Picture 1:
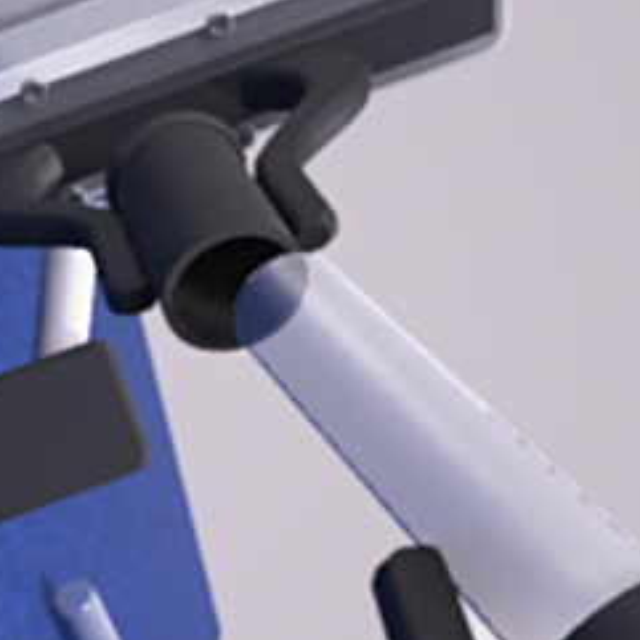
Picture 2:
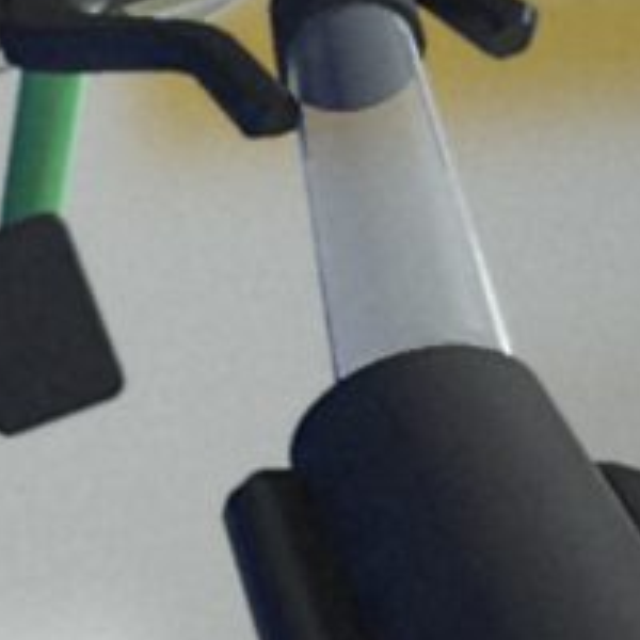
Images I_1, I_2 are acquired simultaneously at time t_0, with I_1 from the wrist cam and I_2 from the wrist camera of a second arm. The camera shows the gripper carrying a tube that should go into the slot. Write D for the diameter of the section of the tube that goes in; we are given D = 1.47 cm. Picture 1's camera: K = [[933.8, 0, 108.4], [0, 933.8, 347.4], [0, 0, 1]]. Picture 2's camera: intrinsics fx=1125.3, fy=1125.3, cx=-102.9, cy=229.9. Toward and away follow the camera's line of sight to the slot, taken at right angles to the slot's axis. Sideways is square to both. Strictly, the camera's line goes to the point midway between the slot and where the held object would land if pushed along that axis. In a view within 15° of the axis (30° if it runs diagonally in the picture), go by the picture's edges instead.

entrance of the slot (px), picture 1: [235, 292]
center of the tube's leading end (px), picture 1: [280, 298]
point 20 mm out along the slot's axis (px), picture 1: [286, 386]
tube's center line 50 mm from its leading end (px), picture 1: [571, 598]
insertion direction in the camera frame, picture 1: [-0.19, -0.61, 0.77]
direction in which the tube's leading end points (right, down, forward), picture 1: [-0.39, -0.57, 0.72]
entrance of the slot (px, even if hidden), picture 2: [415, 434]
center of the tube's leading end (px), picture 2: [424, 390]
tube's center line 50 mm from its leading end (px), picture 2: [353, 76]
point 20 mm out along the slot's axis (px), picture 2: [336, 276]
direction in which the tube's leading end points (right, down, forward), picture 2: [-0.17, 0.66, -0.74]
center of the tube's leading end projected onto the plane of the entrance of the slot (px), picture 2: [457, 452]
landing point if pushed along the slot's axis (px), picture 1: [262, 268]

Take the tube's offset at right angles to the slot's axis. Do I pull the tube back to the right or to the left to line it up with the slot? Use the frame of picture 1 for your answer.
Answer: left

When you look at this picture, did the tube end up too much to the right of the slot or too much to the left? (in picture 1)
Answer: right

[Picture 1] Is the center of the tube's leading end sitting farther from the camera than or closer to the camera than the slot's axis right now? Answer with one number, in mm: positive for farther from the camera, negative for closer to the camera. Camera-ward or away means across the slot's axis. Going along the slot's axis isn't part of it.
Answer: -1.4

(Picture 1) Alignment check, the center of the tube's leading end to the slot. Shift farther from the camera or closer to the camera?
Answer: farther

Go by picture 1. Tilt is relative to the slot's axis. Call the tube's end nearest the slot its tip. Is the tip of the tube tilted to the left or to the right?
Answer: The tip is tilted to the left.

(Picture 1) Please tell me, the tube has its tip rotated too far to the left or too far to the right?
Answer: Too far to the left.

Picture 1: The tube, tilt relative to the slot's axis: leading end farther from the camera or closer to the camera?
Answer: closer

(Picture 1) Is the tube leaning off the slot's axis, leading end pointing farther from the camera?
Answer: no
